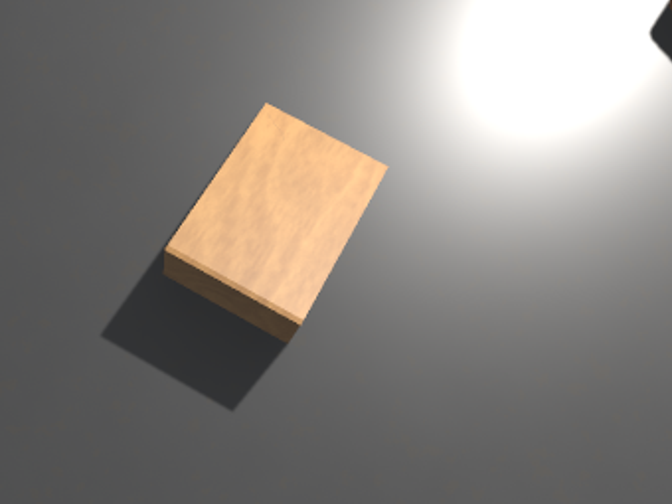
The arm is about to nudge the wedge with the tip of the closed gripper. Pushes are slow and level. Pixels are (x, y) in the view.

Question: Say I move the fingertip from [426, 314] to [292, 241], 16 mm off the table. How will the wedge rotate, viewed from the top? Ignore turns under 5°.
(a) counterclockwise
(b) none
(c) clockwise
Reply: b
